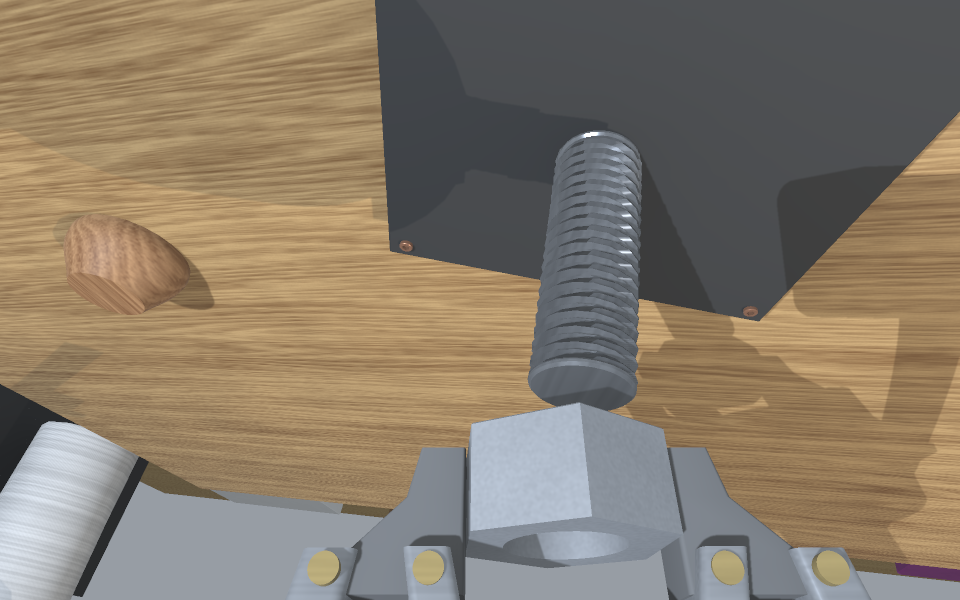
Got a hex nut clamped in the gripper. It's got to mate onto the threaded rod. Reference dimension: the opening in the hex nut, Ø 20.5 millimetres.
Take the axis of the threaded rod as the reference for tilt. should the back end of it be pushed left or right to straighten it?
left

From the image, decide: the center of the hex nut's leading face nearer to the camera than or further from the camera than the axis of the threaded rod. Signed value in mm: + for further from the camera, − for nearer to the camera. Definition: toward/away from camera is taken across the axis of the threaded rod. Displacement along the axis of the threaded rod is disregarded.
5

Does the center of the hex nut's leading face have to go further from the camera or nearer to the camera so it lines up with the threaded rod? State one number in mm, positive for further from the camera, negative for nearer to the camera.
-5
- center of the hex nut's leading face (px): (558, 445)
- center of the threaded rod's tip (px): (581, 390)
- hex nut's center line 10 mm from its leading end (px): (562, 502)
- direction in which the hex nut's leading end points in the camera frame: [0.00, -0.82, 0.57]
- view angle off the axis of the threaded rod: 64°
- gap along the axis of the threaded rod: 9 mm
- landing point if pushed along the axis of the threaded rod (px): (562, 400)
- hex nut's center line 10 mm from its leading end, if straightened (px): (552, 501)
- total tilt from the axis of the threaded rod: 9°
